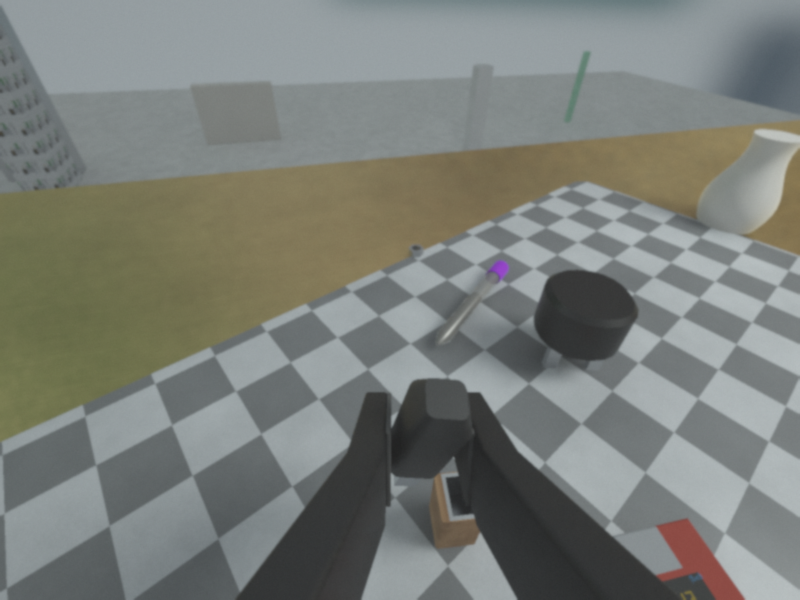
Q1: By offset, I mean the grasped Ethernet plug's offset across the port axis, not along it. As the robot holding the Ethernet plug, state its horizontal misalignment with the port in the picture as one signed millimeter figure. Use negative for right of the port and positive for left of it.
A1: +19.0 mm

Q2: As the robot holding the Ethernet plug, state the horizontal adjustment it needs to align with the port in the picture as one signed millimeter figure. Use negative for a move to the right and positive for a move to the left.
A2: -19.0 mm

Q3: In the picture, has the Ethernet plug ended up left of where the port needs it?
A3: Yes

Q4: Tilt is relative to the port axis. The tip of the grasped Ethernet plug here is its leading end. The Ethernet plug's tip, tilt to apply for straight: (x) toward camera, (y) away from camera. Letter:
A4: x

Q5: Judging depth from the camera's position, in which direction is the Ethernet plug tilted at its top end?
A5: Toward the camera's position

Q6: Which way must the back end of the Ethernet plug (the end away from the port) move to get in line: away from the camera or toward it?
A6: Away from the camera

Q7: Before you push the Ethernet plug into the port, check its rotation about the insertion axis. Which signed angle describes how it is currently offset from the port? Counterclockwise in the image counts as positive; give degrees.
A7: -6°

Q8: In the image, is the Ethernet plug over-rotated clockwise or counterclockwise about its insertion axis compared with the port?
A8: clockwise

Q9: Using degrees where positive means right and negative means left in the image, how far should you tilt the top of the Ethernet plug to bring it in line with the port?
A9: -11°

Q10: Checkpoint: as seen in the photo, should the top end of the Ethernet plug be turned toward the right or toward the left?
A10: left
